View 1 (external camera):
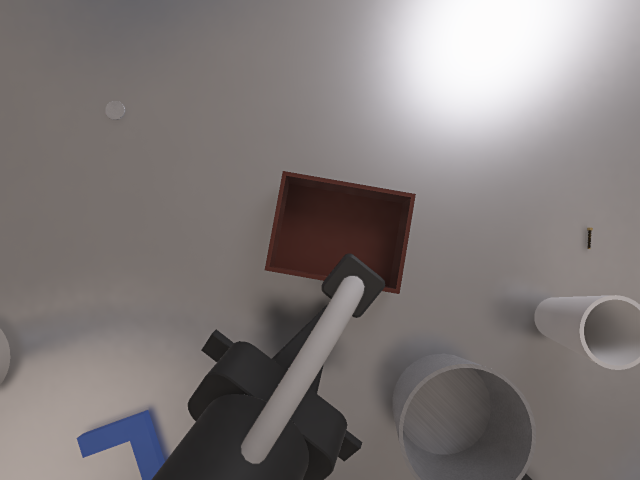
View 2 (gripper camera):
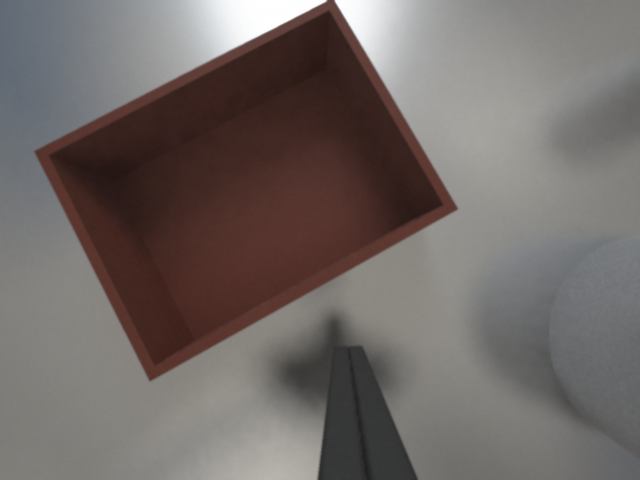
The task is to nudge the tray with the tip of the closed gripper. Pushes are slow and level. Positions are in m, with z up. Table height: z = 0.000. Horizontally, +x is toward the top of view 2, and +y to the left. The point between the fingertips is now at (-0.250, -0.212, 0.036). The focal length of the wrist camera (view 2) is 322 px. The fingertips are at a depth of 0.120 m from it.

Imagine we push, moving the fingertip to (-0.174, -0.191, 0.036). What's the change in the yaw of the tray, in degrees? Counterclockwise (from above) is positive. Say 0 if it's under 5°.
24
